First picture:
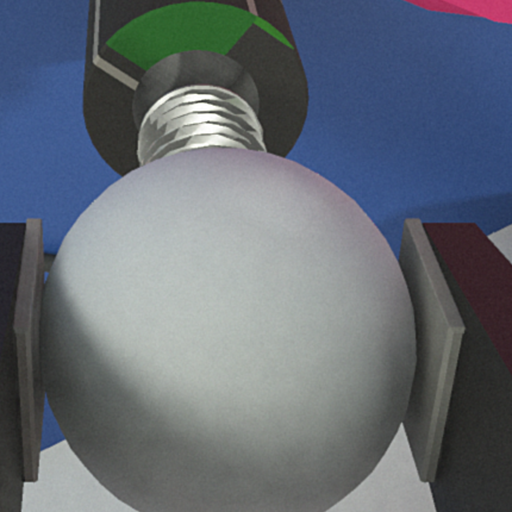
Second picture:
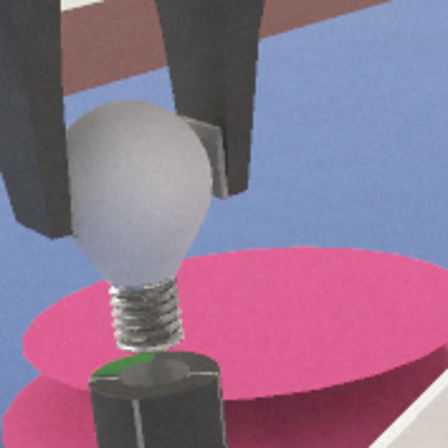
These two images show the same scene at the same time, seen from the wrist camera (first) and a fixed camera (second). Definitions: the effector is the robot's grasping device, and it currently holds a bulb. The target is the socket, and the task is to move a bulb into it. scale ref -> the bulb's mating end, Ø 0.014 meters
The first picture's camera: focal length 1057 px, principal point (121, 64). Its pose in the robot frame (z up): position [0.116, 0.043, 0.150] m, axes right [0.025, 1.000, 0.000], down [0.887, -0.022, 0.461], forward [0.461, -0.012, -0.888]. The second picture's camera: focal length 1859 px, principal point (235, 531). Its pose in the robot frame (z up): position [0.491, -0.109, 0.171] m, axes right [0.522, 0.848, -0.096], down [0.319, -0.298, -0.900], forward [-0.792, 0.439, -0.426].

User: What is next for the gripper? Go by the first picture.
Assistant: It's lined up and straight, so slide it straight in.
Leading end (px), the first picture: (199, 135)
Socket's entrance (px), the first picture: (195, 106)
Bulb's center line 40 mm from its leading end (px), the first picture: (232, 402)
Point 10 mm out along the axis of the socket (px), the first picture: (201, 152)
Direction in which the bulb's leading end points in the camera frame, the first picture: [0.00, -0.46, 0.89]
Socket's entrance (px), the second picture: (154, 372)
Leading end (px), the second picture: (150, 341)
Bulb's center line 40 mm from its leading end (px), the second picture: (125, 143)
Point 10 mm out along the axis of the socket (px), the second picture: (148, 325)
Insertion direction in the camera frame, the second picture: [0.10, 0.90, 0.43]
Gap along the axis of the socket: 6.6 mm
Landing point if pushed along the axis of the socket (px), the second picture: (153, 372)
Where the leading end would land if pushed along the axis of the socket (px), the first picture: (195, 106)
